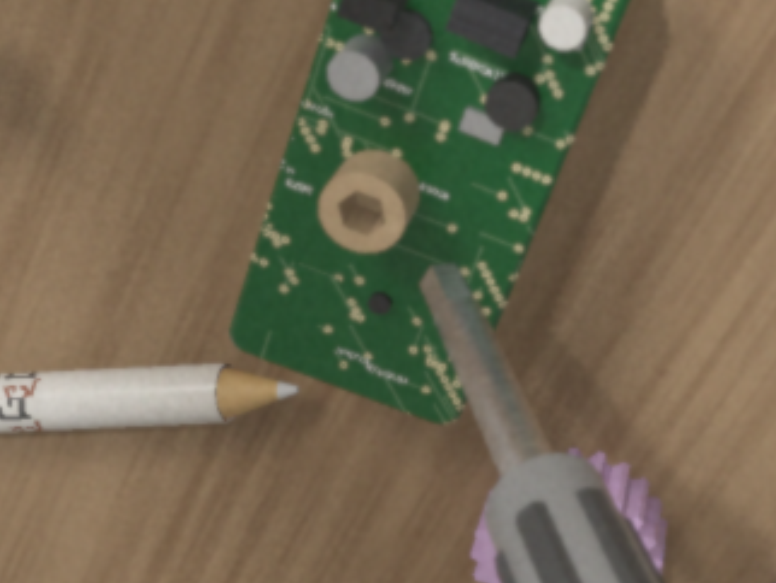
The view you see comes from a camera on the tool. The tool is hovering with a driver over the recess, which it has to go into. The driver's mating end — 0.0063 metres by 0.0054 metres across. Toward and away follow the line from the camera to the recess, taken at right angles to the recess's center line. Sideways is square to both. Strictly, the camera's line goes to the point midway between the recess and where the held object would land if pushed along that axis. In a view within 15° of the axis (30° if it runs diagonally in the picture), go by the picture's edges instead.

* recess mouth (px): (361, 213)
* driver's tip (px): (442, 280)
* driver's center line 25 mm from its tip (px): (487, 377)
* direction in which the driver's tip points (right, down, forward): [-0.39, -0.45, 0.80]
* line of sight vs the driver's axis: 31°
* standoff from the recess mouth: 9 mm
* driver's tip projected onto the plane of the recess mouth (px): (456, 253)
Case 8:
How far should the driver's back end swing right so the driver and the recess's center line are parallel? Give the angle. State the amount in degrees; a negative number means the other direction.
-23
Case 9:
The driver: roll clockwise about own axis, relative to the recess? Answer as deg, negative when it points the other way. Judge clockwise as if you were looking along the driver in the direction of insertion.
-18
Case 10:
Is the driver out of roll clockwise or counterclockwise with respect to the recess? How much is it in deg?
18° counterclockwise
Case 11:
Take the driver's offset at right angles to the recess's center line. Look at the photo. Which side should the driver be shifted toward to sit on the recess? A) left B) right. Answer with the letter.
A
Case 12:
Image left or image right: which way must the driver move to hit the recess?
Image left
